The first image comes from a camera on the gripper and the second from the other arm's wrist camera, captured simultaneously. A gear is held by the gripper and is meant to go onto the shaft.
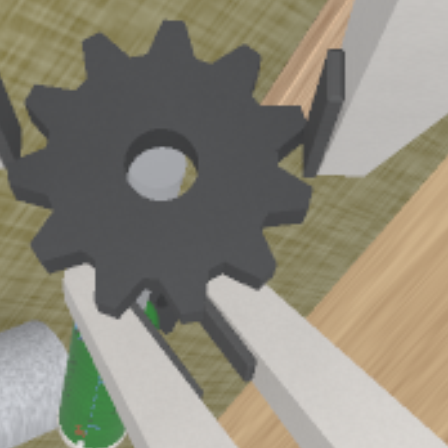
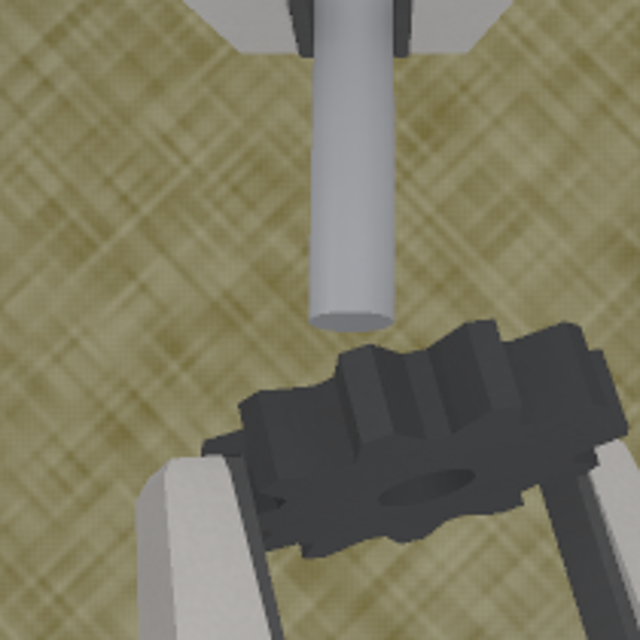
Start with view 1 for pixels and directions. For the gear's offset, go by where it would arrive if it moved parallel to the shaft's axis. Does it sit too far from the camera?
No.

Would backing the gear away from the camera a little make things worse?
No

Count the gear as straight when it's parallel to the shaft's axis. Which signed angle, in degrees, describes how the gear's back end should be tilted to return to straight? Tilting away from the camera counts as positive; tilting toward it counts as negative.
+16°

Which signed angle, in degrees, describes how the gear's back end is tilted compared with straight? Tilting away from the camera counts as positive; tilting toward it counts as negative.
-16°

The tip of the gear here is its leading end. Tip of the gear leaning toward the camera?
No

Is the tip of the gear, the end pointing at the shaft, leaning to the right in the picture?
Yes

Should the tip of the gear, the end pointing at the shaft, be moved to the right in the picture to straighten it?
No
